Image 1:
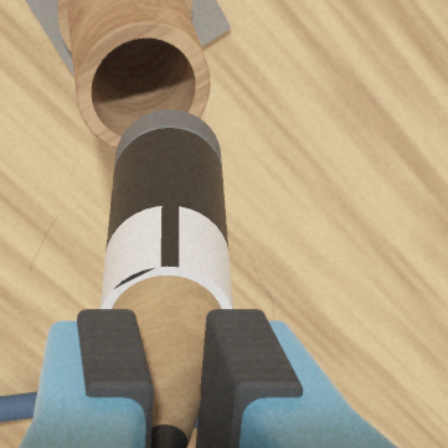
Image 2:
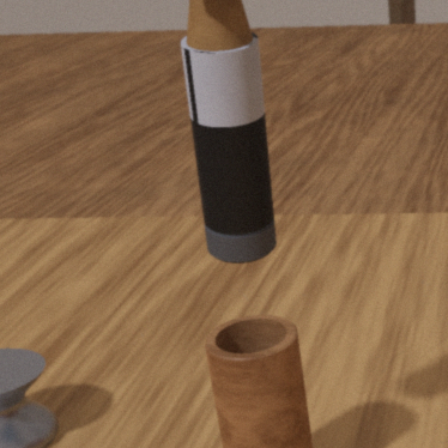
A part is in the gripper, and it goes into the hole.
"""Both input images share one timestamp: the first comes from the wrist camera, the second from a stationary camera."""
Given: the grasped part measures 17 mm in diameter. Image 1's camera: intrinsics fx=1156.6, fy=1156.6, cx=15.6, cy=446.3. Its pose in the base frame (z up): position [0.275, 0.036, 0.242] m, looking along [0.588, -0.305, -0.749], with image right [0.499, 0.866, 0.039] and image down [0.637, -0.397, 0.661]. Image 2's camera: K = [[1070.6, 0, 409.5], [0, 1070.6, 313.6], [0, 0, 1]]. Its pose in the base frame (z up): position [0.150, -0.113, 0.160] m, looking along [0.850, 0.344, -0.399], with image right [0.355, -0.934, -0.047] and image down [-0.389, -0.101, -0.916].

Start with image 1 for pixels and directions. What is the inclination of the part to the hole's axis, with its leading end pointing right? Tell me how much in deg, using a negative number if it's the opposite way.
5.7

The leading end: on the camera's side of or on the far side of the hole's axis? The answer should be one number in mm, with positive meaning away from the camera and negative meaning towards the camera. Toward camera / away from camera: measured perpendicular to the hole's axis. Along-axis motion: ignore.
3.0

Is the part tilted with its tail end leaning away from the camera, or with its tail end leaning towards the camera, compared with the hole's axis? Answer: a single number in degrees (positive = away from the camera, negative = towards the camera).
-2.6

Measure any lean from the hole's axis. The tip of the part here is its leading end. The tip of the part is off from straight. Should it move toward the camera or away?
toward
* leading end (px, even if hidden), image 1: [167, 158]
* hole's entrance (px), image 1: [143, 90]
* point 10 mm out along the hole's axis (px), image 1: [148, 112]
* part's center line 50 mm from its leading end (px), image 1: [166, 316]
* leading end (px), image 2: [242, 248]
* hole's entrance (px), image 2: [251, 335]
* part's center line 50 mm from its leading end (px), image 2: [221, 51]
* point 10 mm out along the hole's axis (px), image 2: [245, 300]
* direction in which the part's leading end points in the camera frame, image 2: [0.01, 0.84, 0.54]
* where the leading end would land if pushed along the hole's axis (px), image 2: [254, 329]
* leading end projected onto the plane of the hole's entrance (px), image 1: [154, 104]
